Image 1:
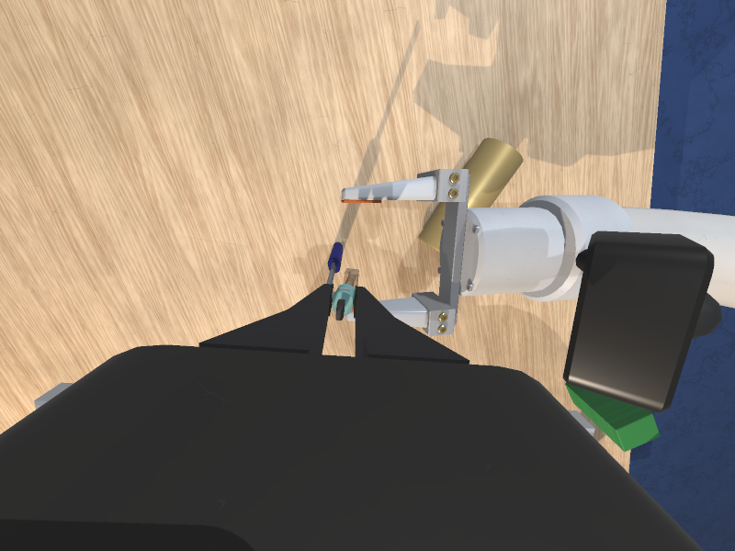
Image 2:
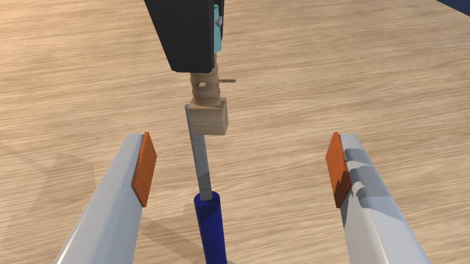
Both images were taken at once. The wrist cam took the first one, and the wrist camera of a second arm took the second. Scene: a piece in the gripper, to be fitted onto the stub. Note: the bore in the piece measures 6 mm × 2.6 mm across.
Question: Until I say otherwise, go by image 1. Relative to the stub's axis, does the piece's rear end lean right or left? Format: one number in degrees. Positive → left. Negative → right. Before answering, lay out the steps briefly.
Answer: Leading end at [352, 277]
30 mm back along its center line: [344, 297]
If it were straight, that would be at [352, 296]
The difference has a component of 7.0 px left
At about 2.13 px/mm, that's 7.0 / 2.13 = 3.3 mm
Its rear end leans asin(3.3 / 30) = 6° that way, so its leading end points right
=> 6
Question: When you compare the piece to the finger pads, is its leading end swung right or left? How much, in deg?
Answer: right, 6°
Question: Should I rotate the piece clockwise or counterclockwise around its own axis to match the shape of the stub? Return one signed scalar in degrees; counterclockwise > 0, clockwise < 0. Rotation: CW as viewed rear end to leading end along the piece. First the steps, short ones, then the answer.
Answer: Across its leading end, its midline runs from [345, 276] to [358, 278]
Matched to the stub, that would run from [345, 278] to [358, 276]
So it's rolled about 15° clockwise
=> 15
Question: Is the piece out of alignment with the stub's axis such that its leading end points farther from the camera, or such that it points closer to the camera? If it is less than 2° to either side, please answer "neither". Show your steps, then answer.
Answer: If it were straight, the piece would be seen about 17° from end-on
It's seen about 20° from end-on
Its rear end leans 20 - 17 = 3° farther from the camera, so its leading end points closer to the camera
=> closer
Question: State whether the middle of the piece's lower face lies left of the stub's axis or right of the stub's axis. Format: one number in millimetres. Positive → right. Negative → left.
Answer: 12.7
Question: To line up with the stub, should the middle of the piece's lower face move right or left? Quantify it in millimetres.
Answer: left, 12.7 mm
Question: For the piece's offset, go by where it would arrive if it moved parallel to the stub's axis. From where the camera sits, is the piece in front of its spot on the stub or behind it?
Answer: in front
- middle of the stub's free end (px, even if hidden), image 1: [328, 289]
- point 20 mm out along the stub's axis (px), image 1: [324, 303]
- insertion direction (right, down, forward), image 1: [-0.04, -0.29, 0.96]
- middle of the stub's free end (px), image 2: [192, 105]
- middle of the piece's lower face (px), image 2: [210, 129]
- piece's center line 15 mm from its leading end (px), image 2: [205, 86]
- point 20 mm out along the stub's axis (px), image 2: [184, 53]
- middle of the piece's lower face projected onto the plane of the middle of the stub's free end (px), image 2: [210, 130]
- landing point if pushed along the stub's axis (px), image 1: [352, 277]
